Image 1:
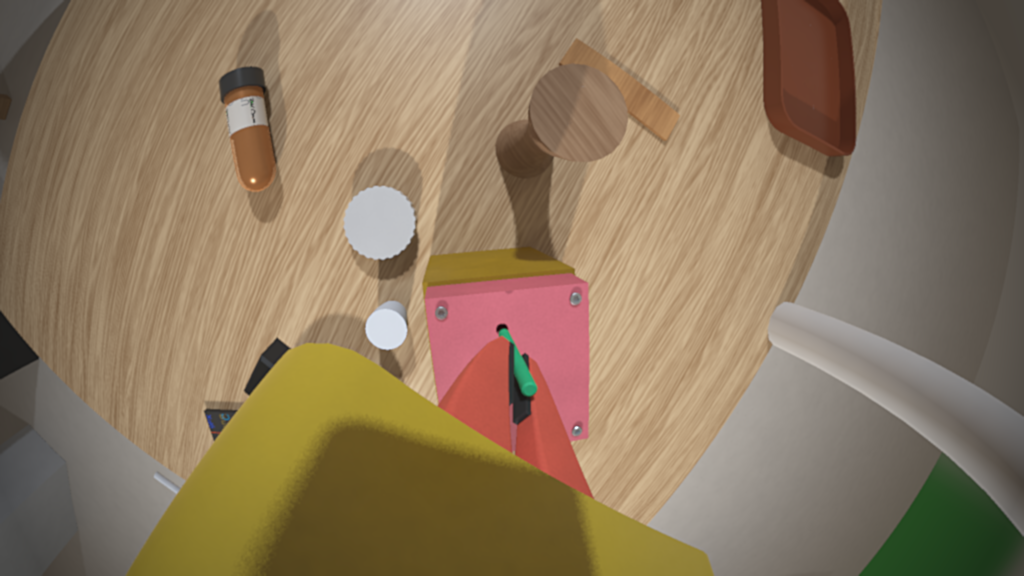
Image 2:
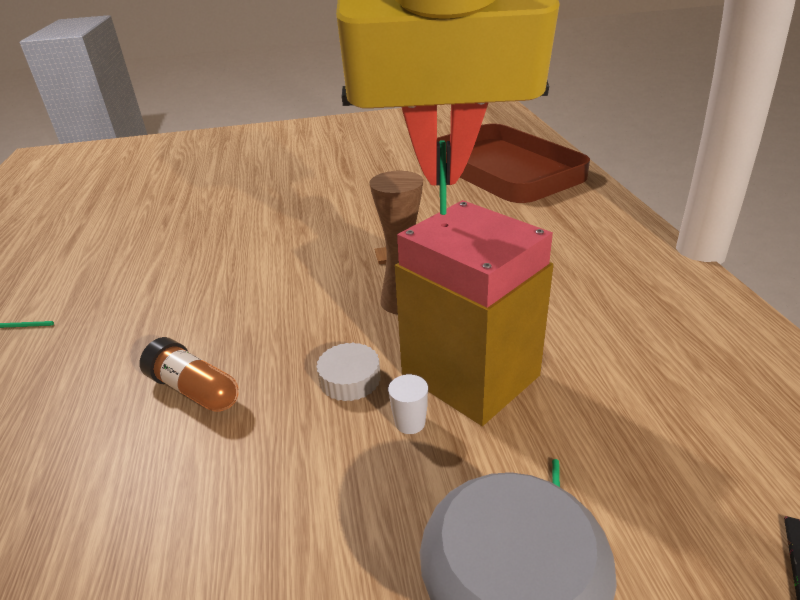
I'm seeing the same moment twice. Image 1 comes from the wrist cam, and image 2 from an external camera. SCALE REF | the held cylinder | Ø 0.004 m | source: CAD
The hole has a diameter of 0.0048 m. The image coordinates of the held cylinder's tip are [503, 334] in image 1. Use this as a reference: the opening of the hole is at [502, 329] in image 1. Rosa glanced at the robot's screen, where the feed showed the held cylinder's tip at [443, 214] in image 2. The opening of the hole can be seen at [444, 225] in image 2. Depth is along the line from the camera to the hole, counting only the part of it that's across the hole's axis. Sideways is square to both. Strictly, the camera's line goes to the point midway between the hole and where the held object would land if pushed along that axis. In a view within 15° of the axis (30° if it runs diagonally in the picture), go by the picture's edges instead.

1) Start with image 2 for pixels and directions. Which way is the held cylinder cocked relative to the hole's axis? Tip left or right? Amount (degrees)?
0 deg
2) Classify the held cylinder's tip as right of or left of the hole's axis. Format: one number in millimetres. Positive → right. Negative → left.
-0.8
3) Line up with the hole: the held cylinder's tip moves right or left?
Right
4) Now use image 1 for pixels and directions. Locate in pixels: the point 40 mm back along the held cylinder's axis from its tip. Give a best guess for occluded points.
[525, 381]
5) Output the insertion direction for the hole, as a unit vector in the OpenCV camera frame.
[-0.16, -0.20, 0.97]
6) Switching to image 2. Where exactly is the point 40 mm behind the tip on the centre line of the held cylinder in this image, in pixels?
[442, 150]
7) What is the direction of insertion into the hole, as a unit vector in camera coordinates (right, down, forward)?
[0.05, 0.82, 0.57]
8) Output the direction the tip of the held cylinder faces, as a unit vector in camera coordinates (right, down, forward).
[0.06, 0.82, 0.57]
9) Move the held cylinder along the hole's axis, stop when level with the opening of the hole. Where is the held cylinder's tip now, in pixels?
[443, 225]
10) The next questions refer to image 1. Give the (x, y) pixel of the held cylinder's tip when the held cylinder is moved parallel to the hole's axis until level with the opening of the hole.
[500, 327]
